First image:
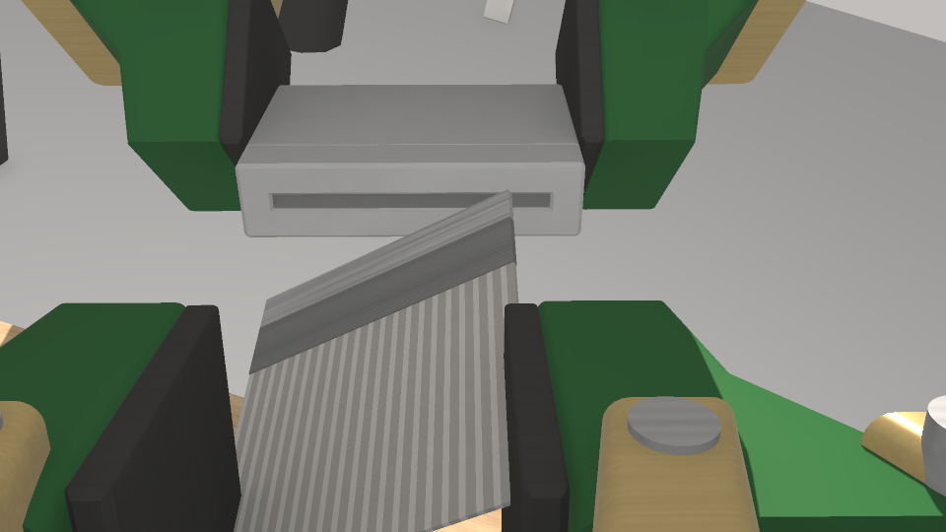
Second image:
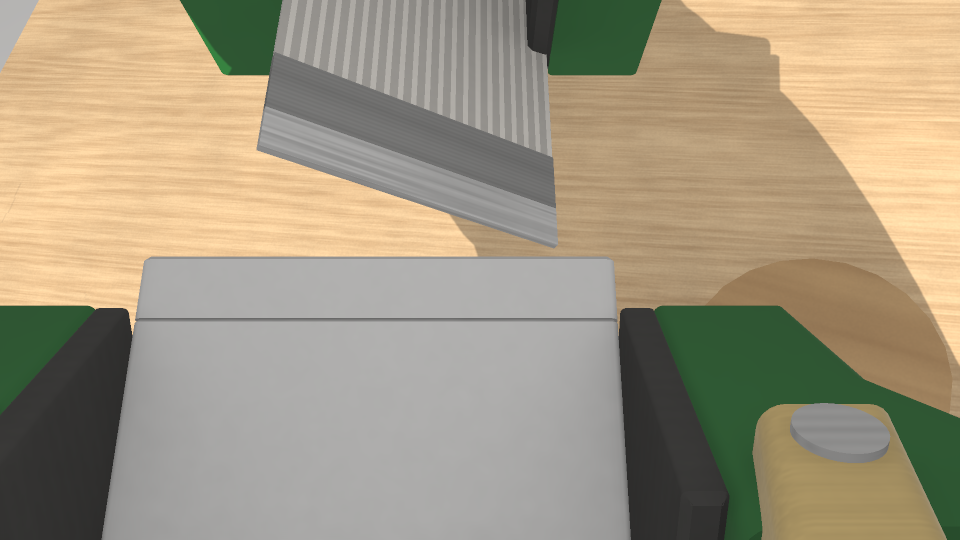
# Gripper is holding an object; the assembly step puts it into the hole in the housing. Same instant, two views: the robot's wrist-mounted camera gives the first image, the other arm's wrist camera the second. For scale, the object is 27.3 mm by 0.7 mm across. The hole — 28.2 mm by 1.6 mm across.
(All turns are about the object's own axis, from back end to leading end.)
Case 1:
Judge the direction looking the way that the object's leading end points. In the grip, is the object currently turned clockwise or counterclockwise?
counterclockwise
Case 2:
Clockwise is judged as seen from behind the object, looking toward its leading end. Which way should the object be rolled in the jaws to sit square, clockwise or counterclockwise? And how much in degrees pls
clockwise, 29°
